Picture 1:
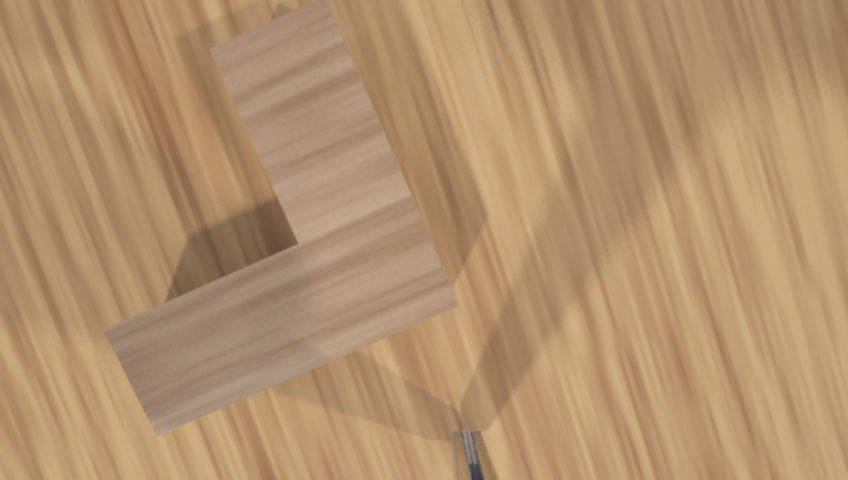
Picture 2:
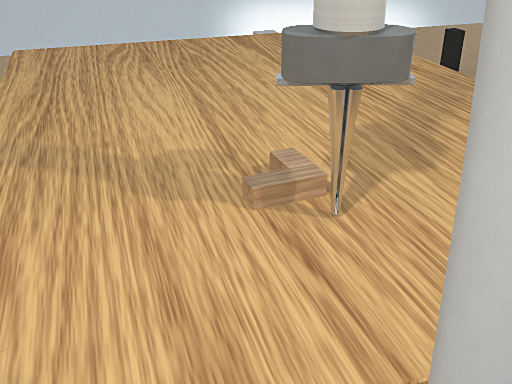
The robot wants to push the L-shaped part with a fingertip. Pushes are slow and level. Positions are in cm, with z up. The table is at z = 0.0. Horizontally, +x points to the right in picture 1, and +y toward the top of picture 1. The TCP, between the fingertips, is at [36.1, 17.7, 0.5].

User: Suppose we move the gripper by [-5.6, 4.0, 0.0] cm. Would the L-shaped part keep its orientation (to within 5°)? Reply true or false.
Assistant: false
